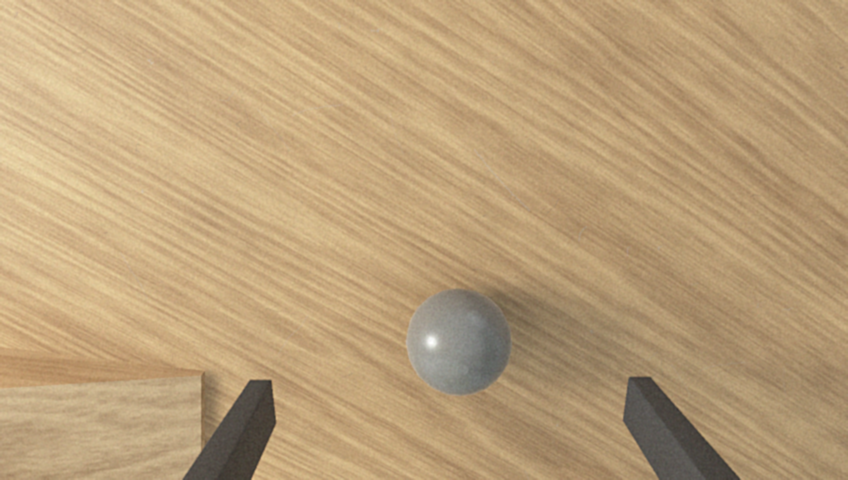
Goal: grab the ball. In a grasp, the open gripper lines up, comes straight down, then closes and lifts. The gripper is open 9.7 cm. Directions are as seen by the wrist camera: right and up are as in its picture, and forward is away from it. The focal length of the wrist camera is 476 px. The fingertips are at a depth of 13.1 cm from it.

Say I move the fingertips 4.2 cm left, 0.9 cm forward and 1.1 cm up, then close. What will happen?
A finger hits the ball on the way in.

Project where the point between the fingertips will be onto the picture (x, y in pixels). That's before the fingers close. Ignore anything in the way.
(306, 351)

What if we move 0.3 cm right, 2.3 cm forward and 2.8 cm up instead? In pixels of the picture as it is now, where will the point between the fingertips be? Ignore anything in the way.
(455, 291)

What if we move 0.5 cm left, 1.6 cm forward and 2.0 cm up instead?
(430, 319)

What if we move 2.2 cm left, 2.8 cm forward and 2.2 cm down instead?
(379, 438)

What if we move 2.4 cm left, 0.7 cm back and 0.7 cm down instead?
(358, 437)

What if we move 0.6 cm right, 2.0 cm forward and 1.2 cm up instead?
(466, 343)
